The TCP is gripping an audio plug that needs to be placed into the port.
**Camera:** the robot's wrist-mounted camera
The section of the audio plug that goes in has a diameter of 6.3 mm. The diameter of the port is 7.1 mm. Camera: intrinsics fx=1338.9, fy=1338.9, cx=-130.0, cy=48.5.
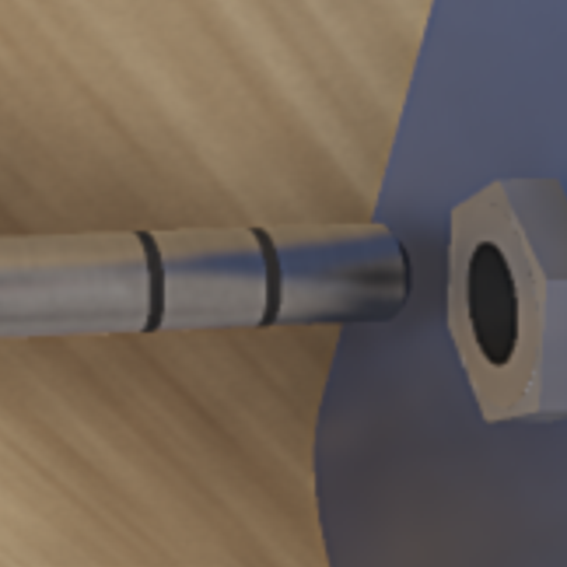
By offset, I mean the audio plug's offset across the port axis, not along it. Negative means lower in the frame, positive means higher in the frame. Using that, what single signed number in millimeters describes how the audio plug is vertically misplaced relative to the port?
+2.0 mm
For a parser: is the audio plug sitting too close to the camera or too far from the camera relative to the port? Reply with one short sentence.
It is too far from the camera.
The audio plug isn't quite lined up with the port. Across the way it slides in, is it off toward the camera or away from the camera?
away
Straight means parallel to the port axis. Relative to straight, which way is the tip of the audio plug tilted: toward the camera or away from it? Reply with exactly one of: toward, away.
away
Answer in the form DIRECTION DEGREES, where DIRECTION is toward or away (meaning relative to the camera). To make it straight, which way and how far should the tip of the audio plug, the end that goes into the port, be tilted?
toward 8.3
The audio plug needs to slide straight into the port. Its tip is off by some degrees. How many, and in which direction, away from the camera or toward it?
8.3 degrees, away from the camera.
